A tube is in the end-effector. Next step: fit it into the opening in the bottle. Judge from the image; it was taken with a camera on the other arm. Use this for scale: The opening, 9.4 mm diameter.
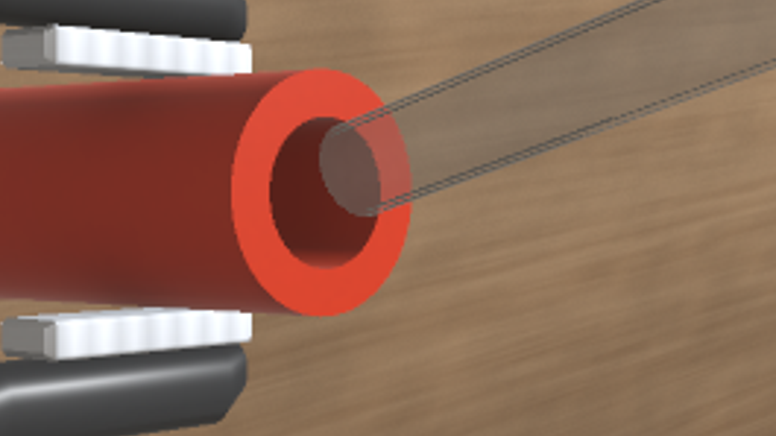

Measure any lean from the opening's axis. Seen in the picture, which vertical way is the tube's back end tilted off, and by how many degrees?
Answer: Up, 15.0°

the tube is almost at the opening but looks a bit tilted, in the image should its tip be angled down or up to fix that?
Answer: its tip should be angled up.

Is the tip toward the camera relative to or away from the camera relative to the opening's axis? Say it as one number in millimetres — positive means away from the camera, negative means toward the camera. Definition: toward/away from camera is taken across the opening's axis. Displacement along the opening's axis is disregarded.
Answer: -4.1

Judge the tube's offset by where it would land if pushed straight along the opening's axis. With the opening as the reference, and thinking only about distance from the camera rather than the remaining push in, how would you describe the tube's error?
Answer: Closer to the camera than the target

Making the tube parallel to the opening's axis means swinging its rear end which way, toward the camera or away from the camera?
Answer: Away

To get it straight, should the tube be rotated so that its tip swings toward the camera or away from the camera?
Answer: Toward the camera

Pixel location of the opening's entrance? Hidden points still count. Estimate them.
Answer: (327, 192)

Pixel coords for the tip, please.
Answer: (356, 169)

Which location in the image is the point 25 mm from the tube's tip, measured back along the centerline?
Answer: (707, 32)

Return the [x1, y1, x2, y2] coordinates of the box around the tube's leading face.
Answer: [319, 123, 392, 216]

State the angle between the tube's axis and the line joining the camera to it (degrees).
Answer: 46.2°

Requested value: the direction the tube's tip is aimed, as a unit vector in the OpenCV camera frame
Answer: [-0.79, 0.26, 0.56]

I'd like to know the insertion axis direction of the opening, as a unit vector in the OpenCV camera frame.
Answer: [-0.83, 0.00, 0.55]

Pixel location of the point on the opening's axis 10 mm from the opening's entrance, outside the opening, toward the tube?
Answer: (450, 192)

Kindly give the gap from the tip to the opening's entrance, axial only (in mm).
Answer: 6.5 mm

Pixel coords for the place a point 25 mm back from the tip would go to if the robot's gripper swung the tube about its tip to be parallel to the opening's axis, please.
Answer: (730, 164)

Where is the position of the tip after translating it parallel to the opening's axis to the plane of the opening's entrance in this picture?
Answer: (276, 170)

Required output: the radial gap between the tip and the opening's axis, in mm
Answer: 4.3 mm
